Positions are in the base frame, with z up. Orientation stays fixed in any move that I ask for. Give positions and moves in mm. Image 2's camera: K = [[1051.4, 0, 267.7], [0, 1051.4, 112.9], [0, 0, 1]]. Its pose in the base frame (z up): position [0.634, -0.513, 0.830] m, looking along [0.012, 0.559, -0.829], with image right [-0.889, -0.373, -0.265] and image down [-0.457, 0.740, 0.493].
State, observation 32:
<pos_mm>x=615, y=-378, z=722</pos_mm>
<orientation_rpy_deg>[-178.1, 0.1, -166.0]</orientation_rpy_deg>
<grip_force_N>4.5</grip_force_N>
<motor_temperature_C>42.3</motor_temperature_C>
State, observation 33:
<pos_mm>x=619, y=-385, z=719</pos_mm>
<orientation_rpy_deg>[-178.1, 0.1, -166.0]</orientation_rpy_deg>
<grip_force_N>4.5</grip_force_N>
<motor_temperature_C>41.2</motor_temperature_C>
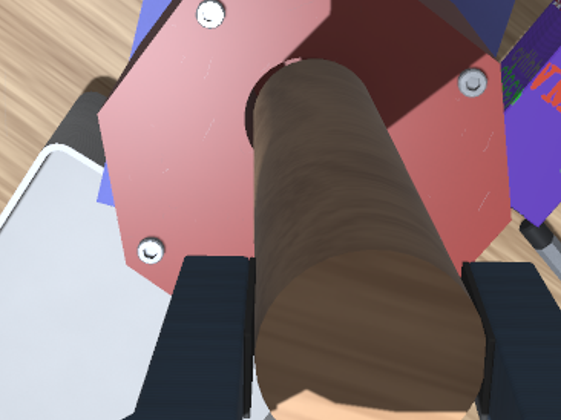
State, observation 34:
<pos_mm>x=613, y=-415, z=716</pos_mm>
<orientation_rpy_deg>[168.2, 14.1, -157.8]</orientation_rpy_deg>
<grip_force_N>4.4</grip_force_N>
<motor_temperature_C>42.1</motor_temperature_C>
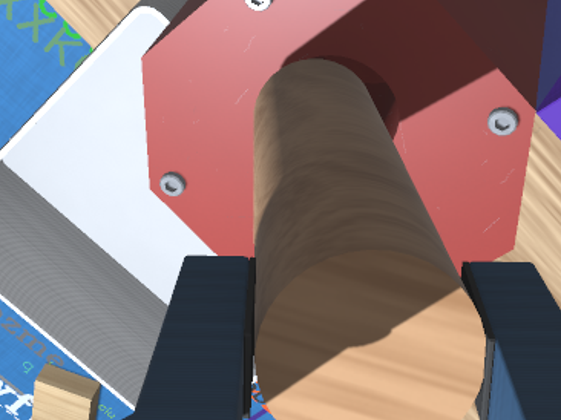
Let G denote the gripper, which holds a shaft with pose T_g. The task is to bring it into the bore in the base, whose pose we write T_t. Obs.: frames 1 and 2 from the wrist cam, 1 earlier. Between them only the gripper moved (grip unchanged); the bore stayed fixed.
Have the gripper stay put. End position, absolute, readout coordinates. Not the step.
x=613, y=-415, z=716
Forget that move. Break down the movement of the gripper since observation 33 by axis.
x=-6, y=-30, z=-3
